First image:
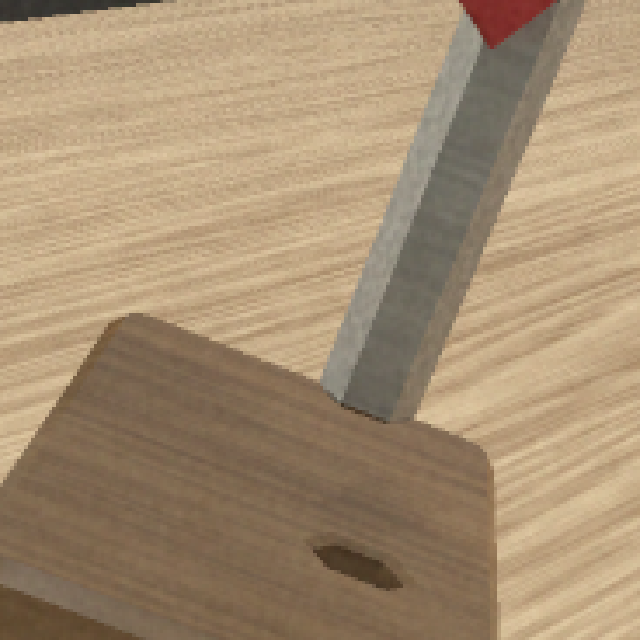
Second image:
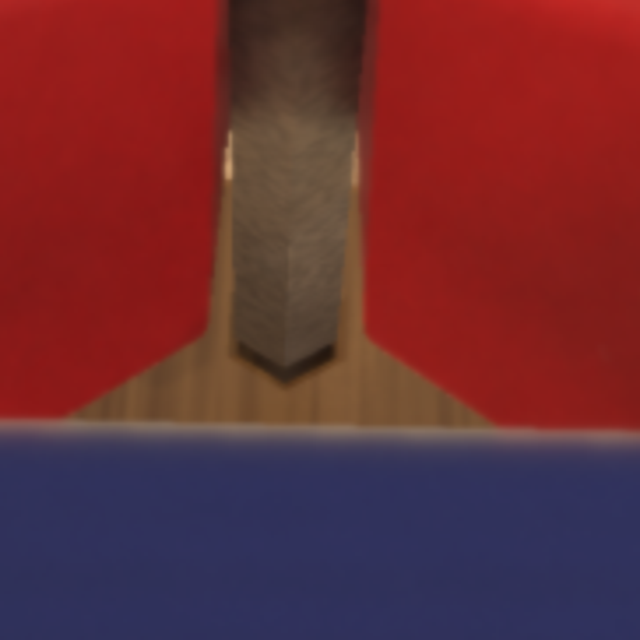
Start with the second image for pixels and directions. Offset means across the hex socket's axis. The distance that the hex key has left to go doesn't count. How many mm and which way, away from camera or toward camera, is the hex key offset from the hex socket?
5.0 mm toward the camera.

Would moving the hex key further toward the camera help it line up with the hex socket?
No

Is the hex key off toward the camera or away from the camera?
toward the camera
